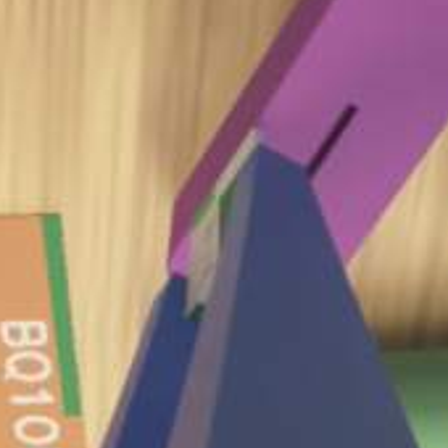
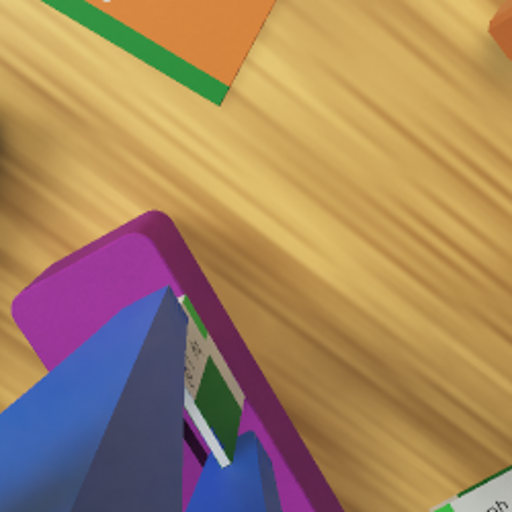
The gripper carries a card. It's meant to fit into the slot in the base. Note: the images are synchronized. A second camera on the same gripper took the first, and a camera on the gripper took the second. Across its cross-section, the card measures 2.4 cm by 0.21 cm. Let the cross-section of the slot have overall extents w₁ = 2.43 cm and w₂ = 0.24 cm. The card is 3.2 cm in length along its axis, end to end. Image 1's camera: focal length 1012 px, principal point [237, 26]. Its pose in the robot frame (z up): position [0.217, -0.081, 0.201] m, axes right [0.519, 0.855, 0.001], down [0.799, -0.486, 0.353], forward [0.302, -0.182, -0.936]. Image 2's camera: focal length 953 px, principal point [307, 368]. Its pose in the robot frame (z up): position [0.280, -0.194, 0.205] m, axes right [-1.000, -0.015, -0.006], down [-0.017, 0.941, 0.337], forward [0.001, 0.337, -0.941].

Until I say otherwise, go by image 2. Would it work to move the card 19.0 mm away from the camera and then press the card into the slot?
Yes. It's already straight, so go ahead.
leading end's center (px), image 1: [227, 176]
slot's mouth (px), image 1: [321, 154]
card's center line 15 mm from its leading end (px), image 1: [227, 216]
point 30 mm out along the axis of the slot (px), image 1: [335, 238]
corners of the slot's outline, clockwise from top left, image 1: [349, 102], [359, 108], [295, 204], [285, 199]
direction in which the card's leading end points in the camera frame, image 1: [-0.01, -0.35, 0.94]
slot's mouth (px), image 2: [185, 430]
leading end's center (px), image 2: [211, 347]
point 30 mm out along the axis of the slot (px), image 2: [164, 498]
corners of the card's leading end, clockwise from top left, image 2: [176, 298], [186, 293], [244, 395], [235, 399]
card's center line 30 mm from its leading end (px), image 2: [193, 404]
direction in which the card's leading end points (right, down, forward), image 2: [0.00, -0.34, 0.94]
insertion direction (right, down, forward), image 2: [0.01, -0.34, 0.94]
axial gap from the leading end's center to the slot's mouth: 0.2 mm
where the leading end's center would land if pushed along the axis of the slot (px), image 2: [211, 347]
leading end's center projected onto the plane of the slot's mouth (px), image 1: [227, 175]
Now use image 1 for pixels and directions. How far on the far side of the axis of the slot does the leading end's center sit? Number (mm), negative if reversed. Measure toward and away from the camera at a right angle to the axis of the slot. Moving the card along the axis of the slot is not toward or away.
3.1
